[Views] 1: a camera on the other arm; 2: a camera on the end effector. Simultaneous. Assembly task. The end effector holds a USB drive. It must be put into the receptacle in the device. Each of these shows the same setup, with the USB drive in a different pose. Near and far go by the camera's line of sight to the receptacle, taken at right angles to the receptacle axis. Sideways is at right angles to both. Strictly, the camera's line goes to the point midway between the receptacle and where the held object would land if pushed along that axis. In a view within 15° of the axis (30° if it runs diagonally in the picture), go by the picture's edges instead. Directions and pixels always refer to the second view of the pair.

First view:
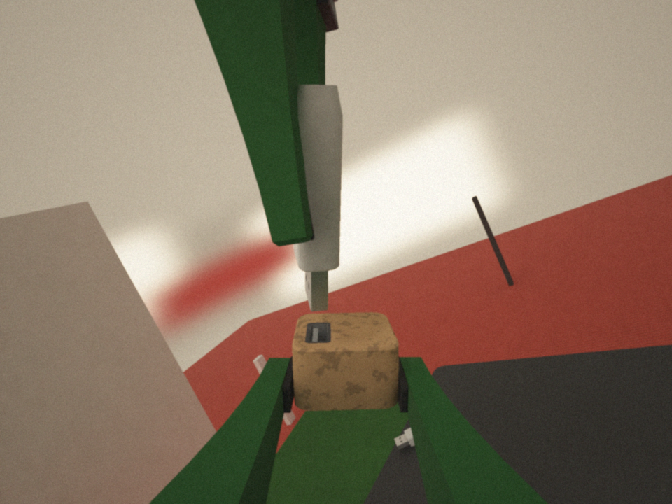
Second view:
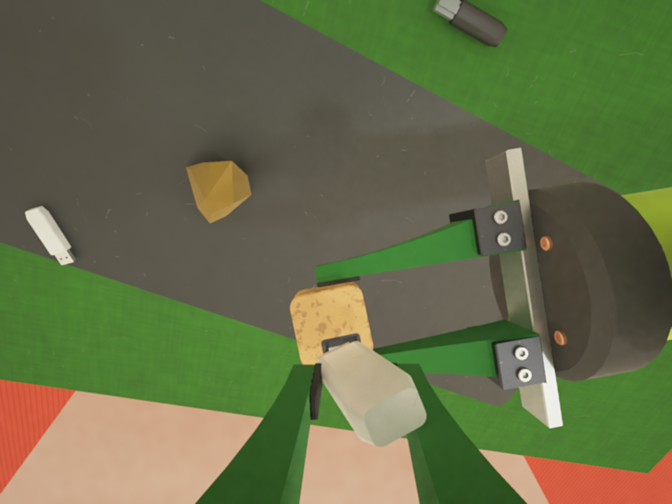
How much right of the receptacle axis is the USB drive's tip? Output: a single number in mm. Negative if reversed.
-2.6
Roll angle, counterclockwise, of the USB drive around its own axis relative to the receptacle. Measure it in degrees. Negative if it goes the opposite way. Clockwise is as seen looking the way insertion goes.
+10
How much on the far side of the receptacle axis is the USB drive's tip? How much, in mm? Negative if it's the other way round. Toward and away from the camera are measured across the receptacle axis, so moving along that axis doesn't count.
+0.8
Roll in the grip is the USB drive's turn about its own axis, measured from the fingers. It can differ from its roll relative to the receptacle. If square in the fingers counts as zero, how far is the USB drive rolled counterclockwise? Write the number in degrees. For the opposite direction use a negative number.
+21
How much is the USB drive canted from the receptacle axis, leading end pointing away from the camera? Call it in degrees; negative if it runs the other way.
+3
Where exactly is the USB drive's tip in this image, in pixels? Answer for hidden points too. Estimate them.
x=335, y=355

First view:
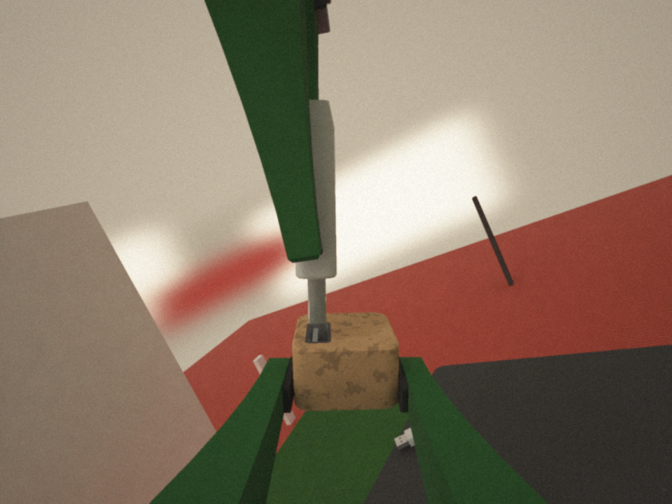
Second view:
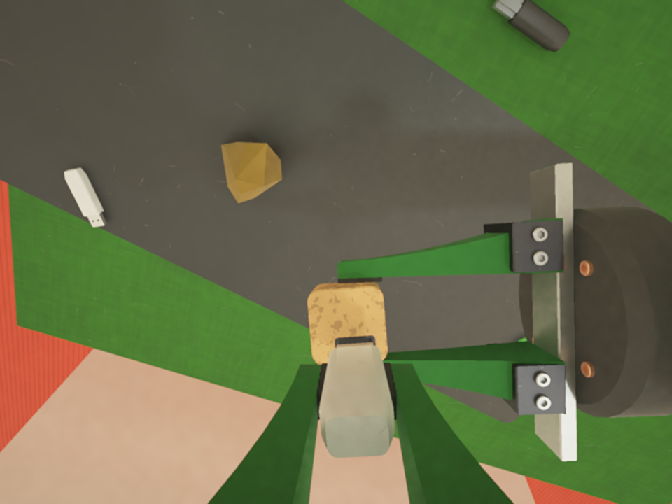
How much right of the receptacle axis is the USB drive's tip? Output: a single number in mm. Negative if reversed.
0.0
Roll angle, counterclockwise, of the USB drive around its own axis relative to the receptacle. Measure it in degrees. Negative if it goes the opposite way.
0
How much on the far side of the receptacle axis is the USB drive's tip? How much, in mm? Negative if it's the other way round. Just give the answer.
0.0
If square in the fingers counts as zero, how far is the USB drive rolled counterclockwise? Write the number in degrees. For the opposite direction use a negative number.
+3
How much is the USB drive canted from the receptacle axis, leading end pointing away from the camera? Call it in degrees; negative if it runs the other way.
0
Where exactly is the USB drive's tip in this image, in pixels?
x=355, y=350

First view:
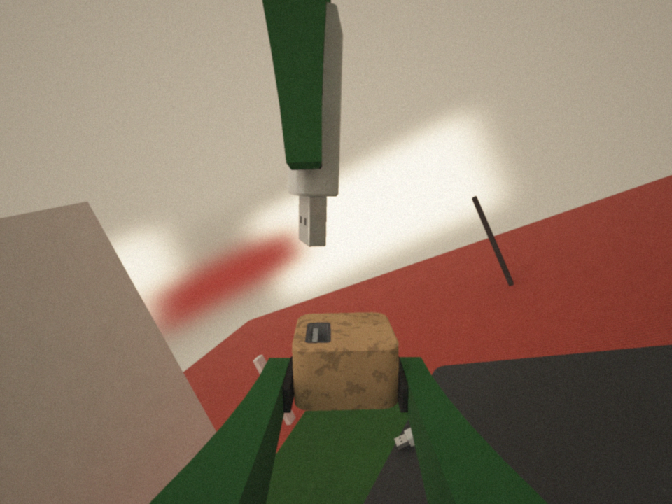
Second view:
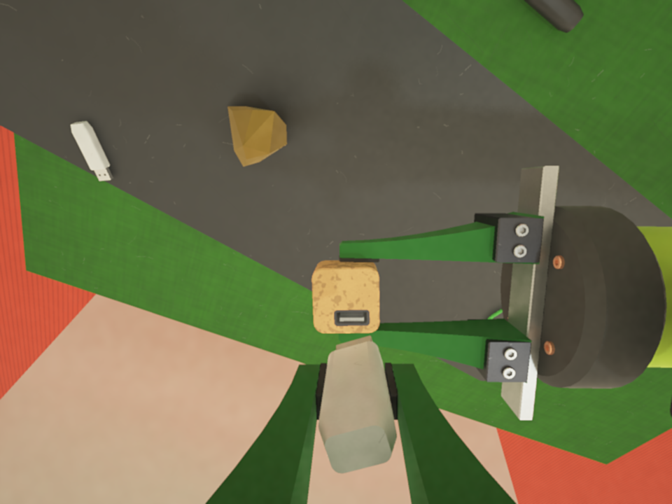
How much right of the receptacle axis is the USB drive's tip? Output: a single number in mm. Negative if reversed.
+1.1
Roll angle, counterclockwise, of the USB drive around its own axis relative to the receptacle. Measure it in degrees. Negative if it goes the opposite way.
+16
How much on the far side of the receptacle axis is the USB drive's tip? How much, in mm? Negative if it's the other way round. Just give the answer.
+1.1
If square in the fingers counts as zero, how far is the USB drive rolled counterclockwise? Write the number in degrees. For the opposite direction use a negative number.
+16
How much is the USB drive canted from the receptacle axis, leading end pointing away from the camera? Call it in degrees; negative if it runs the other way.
+3
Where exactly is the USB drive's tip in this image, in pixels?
x=355, y=346

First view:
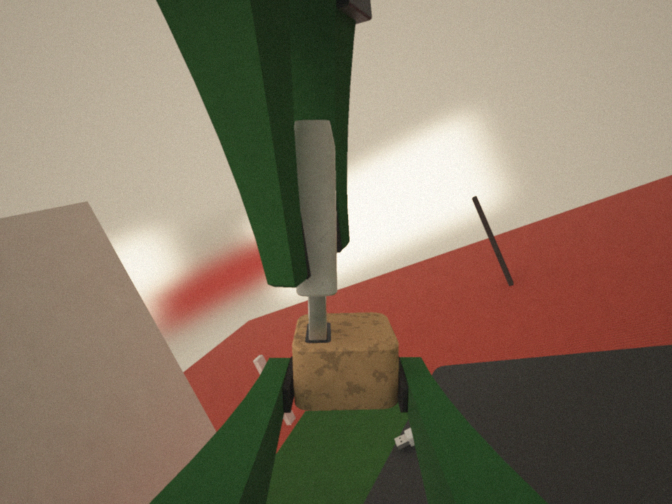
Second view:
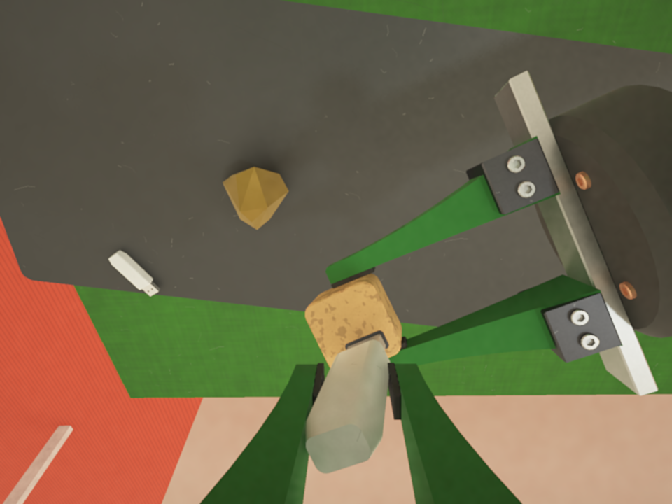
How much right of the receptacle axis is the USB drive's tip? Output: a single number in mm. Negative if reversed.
0.0
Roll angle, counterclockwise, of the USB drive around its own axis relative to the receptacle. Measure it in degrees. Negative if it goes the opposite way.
0
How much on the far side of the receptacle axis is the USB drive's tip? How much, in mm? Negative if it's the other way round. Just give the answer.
0.0
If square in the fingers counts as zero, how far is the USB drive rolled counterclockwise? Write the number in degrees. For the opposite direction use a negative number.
+25
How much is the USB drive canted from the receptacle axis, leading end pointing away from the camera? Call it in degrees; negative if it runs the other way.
0
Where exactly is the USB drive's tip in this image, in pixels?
x=366, y=346

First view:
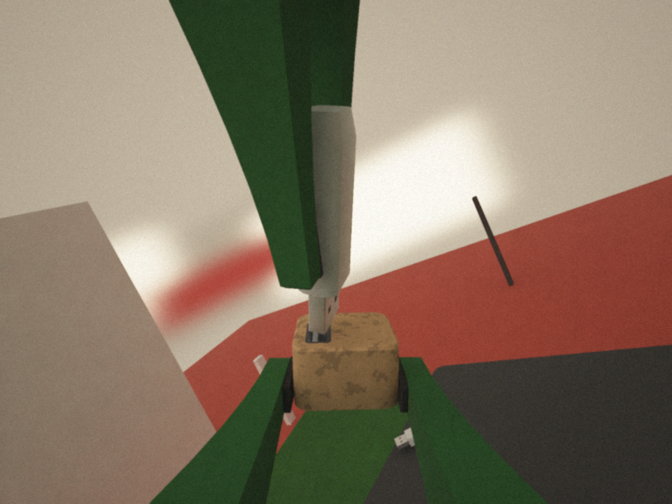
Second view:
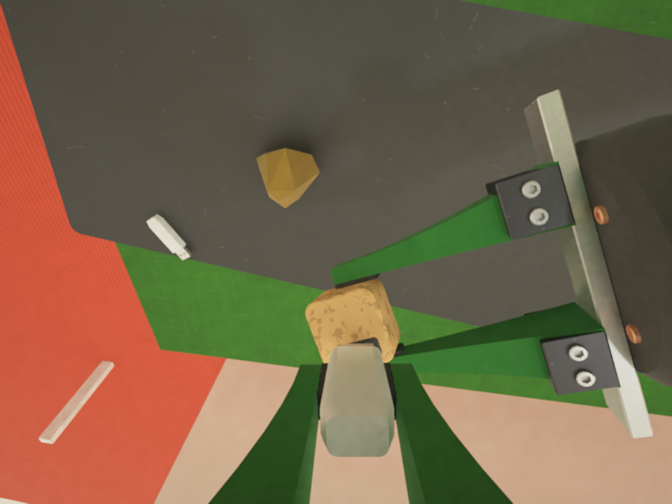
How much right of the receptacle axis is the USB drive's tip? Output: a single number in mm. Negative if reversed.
-1.5
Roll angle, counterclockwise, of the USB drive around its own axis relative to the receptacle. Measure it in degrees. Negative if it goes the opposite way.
-19
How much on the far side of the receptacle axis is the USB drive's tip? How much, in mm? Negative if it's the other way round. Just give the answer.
-0.7
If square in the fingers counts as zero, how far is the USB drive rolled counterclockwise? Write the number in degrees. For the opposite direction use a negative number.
0
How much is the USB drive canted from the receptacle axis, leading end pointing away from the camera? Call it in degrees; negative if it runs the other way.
+13
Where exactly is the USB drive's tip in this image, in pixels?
x=355, y=350
